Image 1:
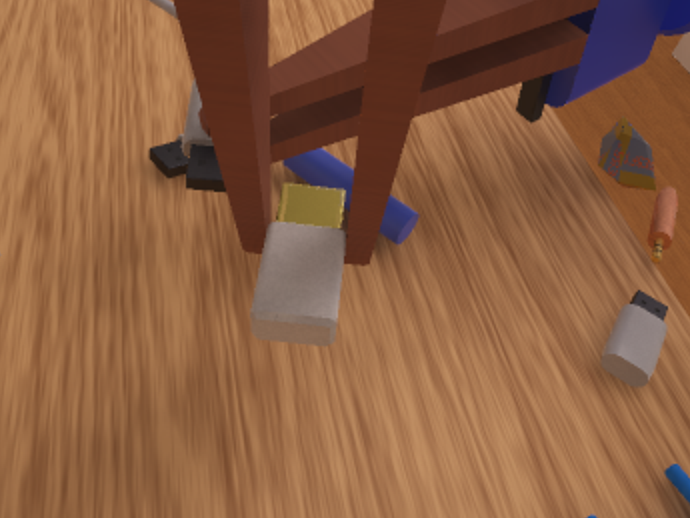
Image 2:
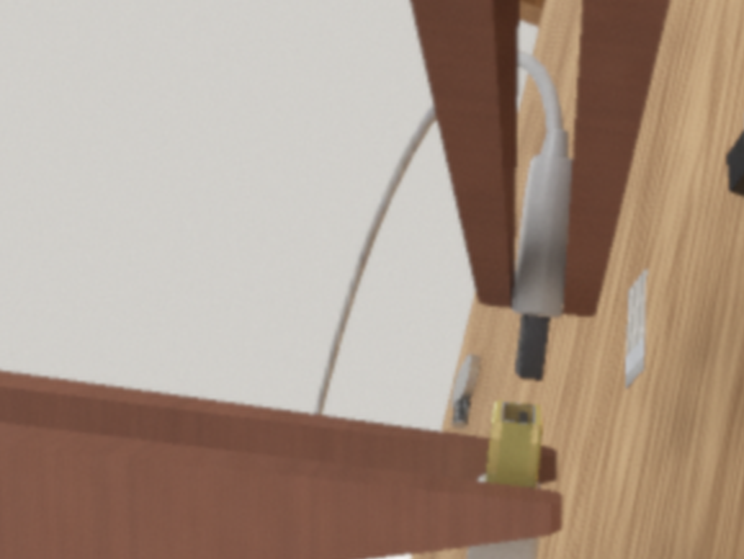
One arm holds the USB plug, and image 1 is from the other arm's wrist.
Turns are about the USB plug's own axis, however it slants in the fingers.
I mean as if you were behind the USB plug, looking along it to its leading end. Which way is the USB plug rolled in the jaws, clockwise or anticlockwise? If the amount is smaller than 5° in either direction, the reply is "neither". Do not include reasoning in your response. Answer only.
anticlockwise
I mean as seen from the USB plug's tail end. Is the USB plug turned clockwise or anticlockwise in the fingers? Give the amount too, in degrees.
anticlockwise, 9°
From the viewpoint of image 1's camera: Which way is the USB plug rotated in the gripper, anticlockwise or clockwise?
clockwise
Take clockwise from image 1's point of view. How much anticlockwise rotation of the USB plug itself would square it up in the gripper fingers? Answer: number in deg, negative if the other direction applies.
9
